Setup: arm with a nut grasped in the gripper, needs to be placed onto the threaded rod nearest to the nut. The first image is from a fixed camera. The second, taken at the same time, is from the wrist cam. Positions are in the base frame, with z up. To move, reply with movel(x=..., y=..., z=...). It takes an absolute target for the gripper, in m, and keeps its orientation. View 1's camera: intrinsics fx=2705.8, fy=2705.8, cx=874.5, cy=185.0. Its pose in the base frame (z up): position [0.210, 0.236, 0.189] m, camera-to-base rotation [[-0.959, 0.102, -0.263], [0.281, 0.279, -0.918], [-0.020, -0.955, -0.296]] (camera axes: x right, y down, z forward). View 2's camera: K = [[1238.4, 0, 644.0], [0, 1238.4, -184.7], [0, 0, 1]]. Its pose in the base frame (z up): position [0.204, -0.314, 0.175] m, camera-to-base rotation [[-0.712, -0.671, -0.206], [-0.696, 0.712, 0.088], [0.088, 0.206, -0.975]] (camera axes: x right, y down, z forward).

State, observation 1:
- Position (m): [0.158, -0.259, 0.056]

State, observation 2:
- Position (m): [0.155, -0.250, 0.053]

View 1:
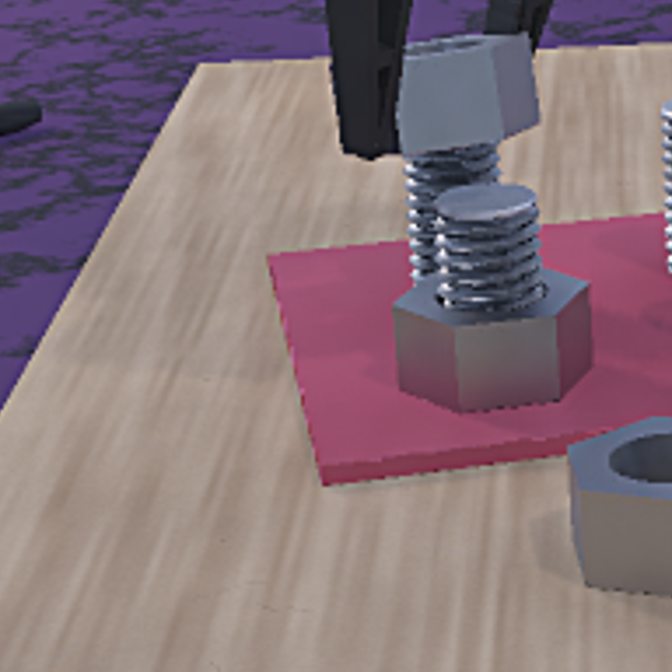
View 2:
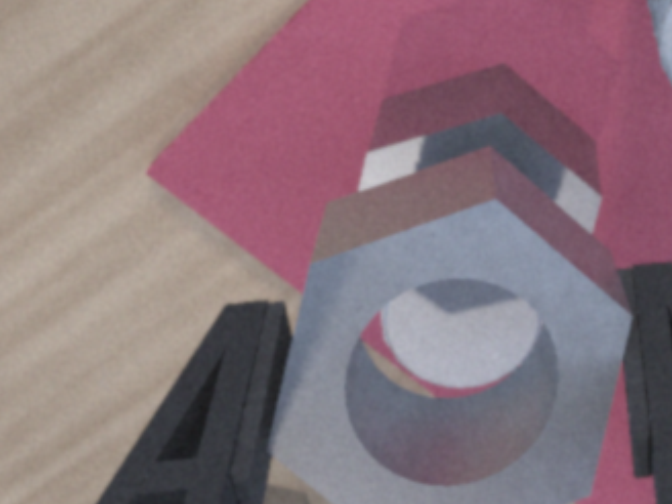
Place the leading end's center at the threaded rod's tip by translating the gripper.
movel(x=0.149, y=-0.244, z=0.043)
